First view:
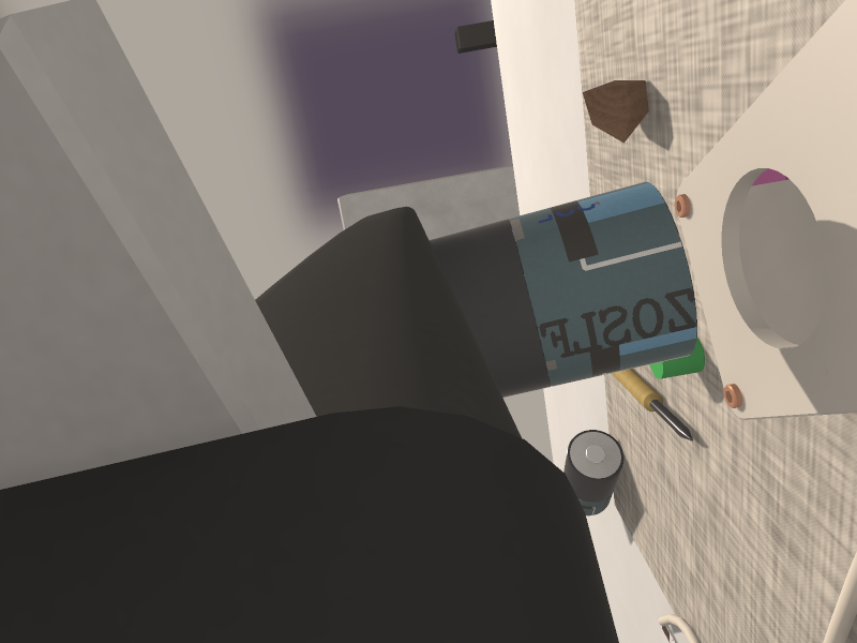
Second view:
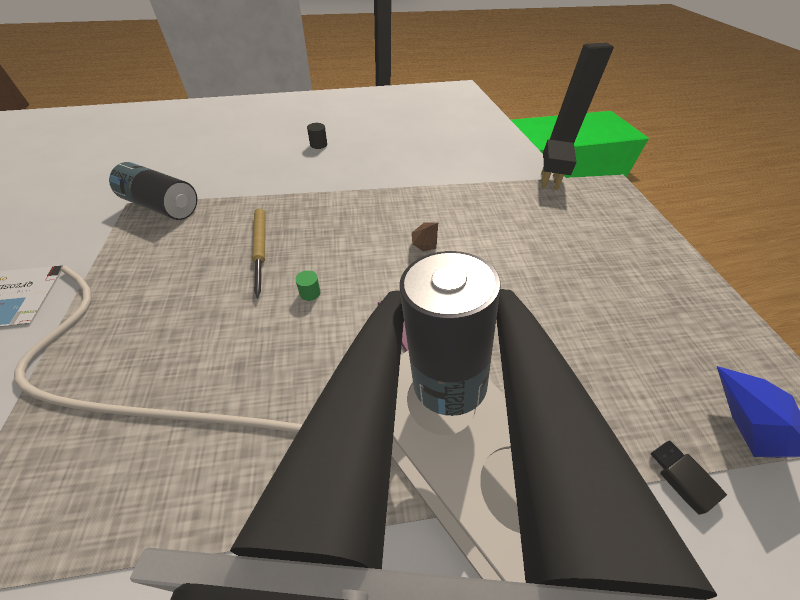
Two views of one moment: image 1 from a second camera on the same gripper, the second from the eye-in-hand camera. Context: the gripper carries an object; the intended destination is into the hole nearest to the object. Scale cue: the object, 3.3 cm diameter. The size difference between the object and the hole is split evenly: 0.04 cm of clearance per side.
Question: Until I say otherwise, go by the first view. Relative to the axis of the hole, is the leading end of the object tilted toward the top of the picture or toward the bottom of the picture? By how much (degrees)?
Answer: up, 4°
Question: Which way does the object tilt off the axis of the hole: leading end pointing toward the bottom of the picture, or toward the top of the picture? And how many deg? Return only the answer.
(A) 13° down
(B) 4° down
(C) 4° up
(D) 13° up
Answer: C
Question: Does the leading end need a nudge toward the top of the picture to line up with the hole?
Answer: no
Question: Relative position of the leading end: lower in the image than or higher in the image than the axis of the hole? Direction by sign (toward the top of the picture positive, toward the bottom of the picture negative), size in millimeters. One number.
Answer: 2
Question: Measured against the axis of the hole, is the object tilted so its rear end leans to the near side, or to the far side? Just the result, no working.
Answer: far side
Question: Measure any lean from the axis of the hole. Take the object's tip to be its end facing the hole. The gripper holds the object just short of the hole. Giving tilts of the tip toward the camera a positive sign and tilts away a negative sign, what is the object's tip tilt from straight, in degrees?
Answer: +9°
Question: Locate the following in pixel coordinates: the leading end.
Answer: x=666, y=268
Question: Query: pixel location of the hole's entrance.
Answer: x=766, y=259
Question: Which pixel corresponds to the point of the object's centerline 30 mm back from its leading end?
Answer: x=508, y=308
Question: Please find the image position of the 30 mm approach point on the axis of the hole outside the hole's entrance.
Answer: x=607, y=287
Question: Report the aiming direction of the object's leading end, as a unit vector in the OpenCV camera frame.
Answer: [0.96, -0.24, -0.16]
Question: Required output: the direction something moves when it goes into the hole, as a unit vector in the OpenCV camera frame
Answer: [0.98, -0.17, -0.01]
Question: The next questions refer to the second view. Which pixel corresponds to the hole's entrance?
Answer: x=441, y=400
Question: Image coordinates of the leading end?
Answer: x=449, y=381
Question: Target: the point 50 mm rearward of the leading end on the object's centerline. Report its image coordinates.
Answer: x=449, y=304
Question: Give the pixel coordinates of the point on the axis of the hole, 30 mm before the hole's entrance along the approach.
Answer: x=449, y=370
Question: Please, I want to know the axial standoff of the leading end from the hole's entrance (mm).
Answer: 19 mm
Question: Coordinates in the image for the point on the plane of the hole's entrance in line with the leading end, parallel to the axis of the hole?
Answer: x=444, y=399
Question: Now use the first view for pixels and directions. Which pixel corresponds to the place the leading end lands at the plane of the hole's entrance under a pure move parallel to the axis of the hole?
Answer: x=766, y=251
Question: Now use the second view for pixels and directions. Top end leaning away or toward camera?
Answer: away
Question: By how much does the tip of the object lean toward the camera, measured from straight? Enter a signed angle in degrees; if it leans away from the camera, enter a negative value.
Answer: 3°
